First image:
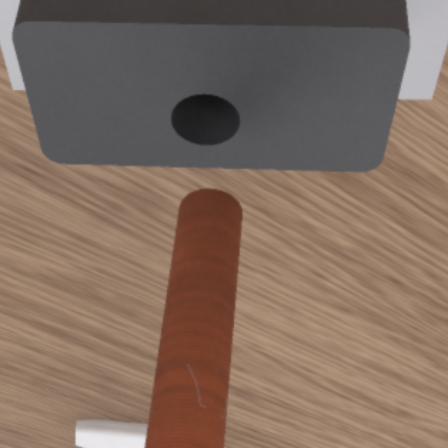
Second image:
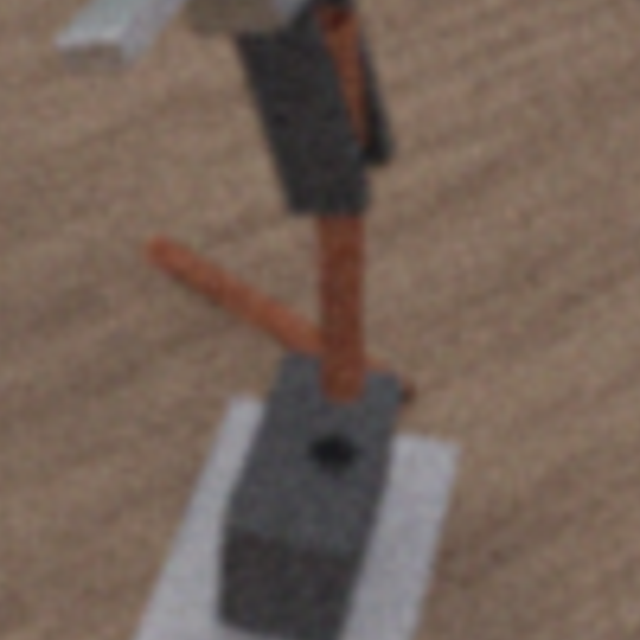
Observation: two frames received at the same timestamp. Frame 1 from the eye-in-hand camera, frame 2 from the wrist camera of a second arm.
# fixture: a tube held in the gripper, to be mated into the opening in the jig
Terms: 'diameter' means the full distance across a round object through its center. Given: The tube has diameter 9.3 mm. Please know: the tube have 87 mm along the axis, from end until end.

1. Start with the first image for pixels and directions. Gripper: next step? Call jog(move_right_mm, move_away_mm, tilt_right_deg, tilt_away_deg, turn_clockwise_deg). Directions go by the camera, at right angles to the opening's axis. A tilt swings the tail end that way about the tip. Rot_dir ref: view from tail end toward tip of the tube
jog(-1.7, -0.3, 2, 6, 0)
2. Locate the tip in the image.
(210, 212)
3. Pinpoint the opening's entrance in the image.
(205, 120)
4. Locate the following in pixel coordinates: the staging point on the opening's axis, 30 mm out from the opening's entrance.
(193, 280)
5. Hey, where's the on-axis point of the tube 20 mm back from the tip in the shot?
(198, 321)
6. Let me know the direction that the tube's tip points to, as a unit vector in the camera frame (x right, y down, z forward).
[0.09, -0.81, 0.58]
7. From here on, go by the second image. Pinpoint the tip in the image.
(343, 387)
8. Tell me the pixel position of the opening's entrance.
(332, 452)
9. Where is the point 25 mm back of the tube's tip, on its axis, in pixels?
(341, 294)
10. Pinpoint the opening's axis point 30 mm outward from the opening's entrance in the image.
(345, 347)
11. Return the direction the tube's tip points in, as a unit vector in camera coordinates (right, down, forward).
[0.13, 0.75, 0.65]
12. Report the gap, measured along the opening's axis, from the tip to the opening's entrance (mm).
17.7 mm
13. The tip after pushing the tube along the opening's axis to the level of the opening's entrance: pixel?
(336, 447)
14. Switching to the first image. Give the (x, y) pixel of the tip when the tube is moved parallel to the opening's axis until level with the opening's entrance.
(216, 122)
